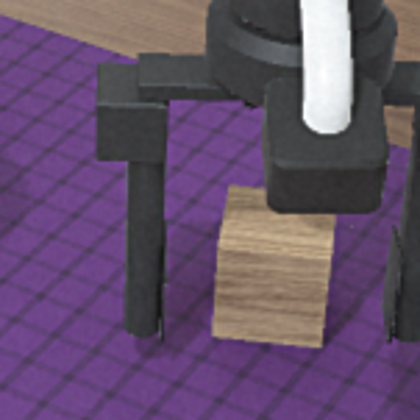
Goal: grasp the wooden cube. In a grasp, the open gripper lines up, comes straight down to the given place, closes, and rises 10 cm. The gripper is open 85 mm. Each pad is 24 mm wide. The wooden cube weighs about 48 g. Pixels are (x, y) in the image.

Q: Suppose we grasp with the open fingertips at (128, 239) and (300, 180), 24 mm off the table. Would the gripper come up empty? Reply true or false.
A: true
